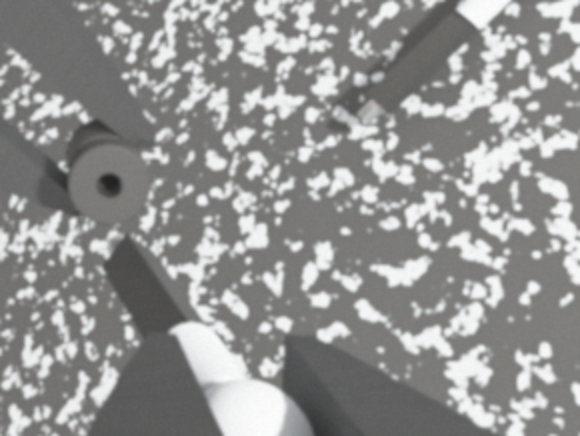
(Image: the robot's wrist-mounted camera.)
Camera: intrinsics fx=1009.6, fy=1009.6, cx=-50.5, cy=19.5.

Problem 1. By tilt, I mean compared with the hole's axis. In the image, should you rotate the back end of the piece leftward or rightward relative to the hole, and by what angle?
Leftward, 9°
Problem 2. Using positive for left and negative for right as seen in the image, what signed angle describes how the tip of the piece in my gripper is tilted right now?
9°
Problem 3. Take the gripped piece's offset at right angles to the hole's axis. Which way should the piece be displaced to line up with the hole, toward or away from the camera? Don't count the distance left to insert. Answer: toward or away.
toward
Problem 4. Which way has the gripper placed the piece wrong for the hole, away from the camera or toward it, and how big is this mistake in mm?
Away from the camera, 2.9 mm.
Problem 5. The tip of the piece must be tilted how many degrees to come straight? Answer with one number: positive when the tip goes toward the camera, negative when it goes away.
-2°
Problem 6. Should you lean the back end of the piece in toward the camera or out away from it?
toward
